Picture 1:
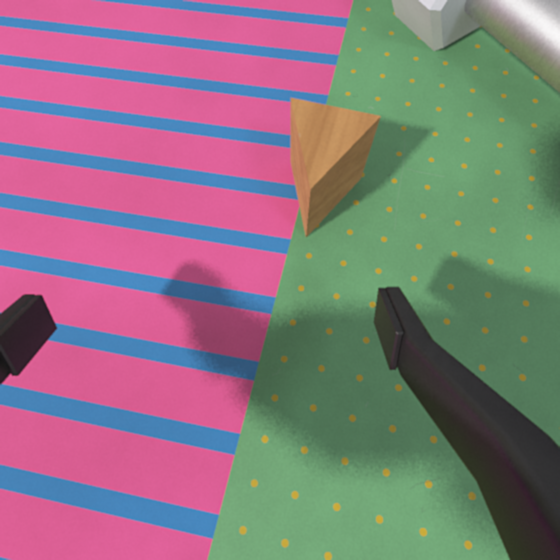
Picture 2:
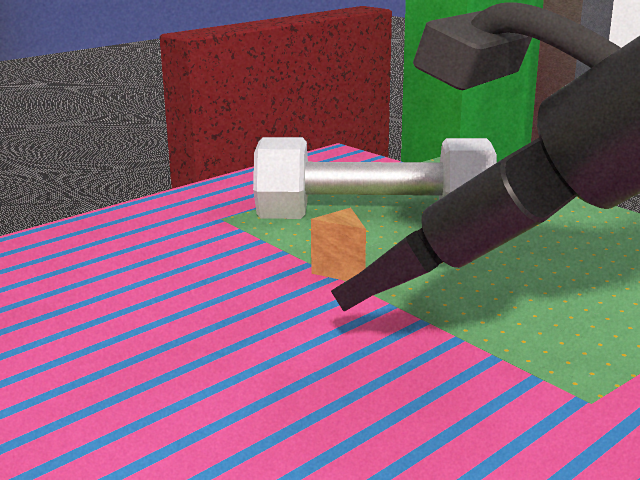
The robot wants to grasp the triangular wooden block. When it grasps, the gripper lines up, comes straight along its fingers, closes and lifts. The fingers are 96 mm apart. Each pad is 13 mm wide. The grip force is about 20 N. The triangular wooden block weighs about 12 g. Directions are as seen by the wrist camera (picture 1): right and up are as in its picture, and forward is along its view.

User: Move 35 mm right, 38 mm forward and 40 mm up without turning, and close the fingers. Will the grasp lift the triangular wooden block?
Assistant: Yes.
